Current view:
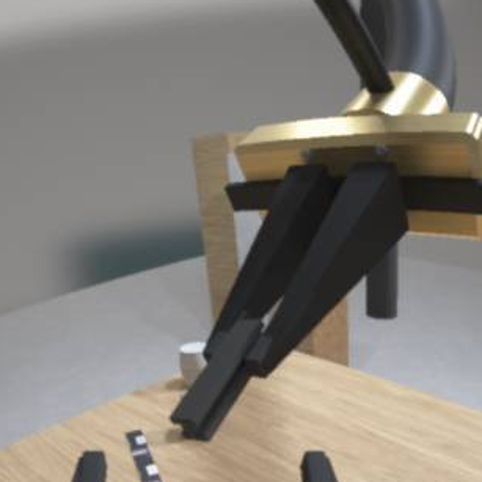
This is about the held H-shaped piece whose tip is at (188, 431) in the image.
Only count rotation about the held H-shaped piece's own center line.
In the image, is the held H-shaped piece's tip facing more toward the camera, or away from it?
Toward
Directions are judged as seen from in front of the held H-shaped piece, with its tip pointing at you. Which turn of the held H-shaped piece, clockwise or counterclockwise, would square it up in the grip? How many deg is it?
10° clockwise
